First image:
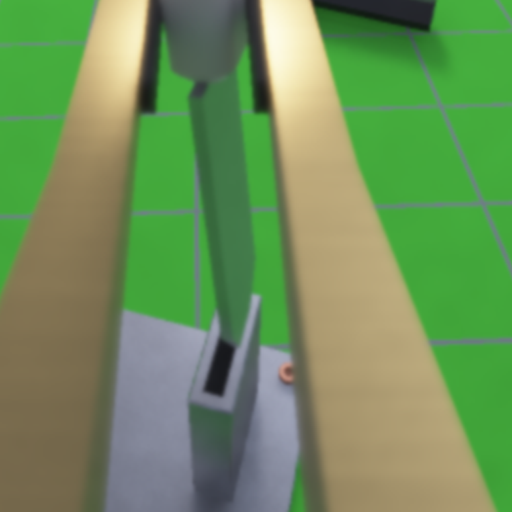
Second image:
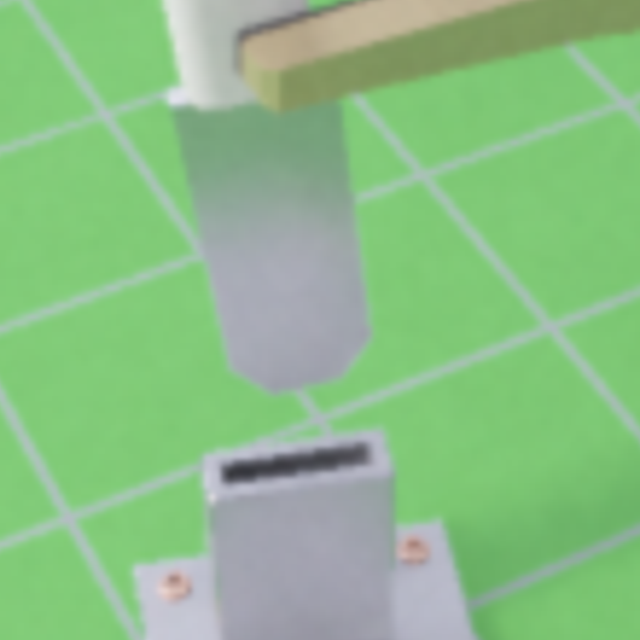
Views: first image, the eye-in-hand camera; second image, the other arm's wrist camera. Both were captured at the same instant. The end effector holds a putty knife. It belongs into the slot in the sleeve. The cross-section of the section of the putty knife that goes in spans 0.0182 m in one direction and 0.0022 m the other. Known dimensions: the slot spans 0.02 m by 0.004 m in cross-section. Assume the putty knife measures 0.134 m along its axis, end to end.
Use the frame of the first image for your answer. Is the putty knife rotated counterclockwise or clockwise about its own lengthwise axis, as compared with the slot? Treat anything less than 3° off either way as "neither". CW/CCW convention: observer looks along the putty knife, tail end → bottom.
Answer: neither
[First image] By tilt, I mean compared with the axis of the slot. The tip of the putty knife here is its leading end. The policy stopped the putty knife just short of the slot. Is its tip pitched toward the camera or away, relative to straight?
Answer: Its tip is pitched toward the camera.
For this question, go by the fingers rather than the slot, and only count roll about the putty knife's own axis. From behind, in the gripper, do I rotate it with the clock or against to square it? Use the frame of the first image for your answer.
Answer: against
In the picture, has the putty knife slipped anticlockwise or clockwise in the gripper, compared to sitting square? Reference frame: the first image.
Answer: clockwise
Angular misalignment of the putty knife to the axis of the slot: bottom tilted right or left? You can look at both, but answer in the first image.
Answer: right
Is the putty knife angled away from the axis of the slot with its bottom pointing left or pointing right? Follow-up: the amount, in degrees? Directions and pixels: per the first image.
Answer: 5° right
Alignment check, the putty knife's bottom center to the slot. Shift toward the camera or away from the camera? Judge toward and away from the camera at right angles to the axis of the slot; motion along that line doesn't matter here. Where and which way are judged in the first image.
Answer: away
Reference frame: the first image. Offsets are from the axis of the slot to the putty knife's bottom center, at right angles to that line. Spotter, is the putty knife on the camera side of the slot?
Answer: Yes
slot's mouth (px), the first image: [226, 344]
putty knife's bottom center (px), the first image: [242, 326]
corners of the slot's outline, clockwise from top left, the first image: [229, 297], [248, 301], [223, 397], [202, 391]
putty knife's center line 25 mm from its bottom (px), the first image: [230, 222]
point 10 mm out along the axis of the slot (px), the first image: [226, 314]
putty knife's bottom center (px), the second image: [306, 384]
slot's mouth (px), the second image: [297, 463]
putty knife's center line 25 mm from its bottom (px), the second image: [284, 262]
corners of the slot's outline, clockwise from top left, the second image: [218, 463], [369, 441], [375, 464], [223, 486]
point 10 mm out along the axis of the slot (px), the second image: [295, 411]
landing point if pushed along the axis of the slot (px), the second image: [308, 440]
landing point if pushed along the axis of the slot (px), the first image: [242, 359]
